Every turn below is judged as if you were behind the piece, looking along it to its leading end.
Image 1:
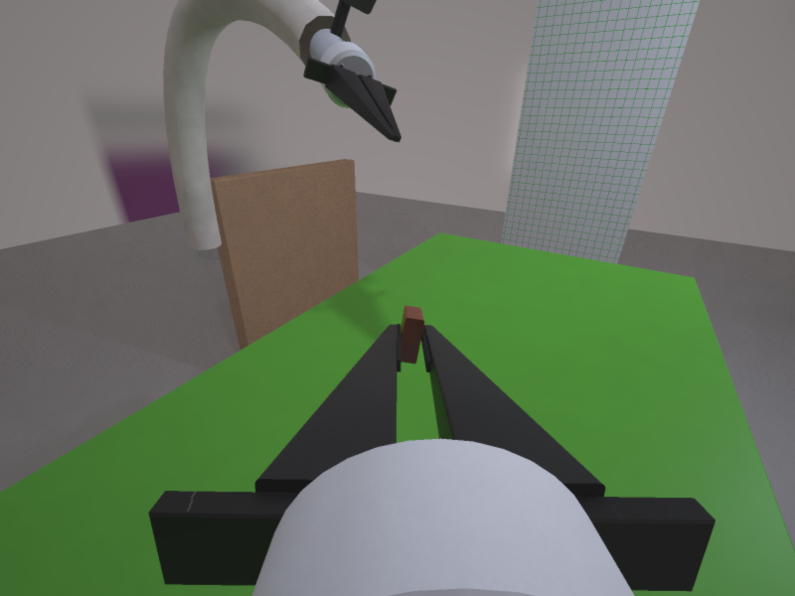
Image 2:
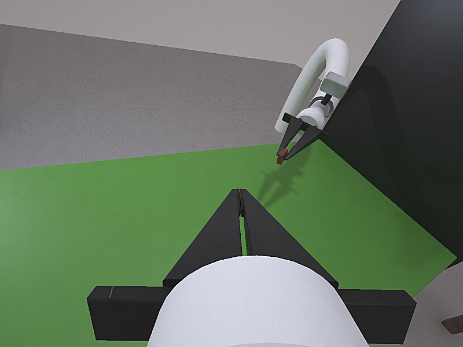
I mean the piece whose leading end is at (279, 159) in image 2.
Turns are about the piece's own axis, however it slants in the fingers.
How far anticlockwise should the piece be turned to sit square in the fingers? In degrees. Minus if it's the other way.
9

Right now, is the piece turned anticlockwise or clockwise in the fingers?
clockwise

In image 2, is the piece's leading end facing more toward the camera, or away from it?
toward
